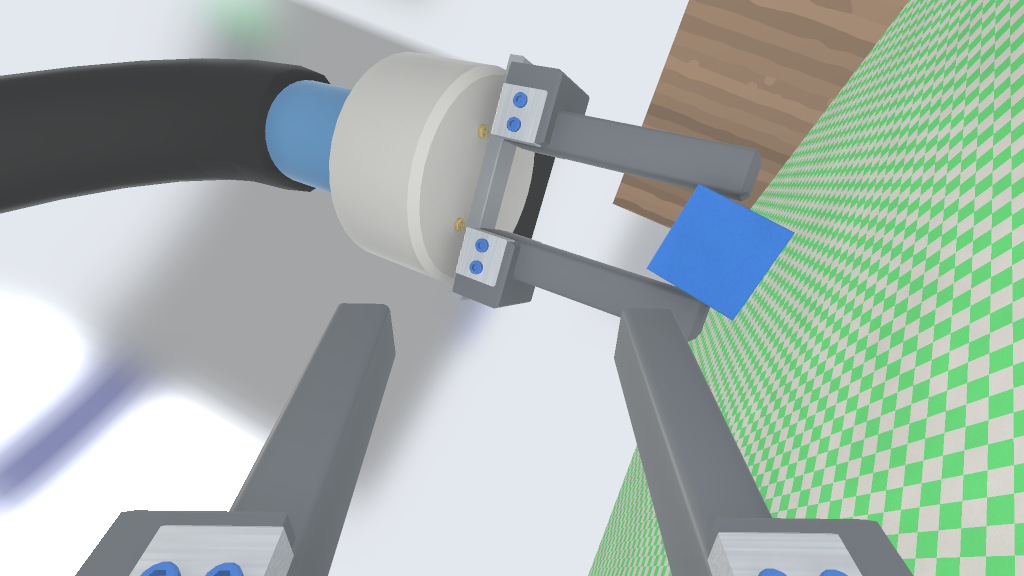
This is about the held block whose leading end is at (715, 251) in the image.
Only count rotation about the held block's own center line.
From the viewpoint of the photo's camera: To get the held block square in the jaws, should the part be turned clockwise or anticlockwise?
anticlockwise
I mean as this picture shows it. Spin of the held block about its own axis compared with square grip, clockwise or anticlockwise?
clockwise
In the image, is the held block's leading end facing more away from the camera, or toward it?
toward
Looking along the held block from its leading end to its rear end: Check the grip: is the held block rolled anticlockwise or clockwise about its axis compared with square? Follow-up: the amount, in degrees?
clockwise, 14°
